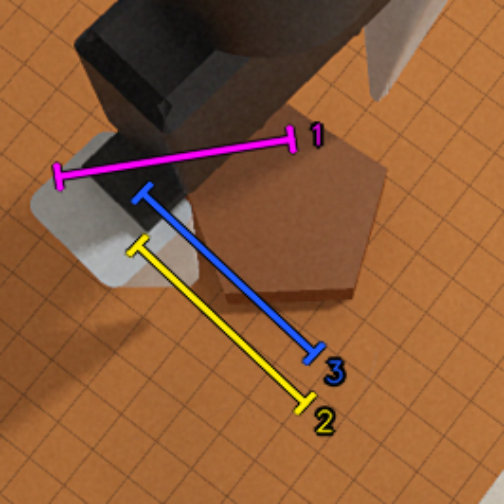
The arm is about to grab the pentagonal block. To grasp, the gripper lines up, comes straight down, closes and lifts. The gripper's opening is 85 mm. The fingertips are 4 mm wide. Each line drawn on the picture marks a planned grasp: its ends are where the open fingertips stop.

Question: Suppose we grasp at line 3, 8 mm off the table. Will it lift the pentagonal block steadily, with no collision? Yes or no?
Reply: No
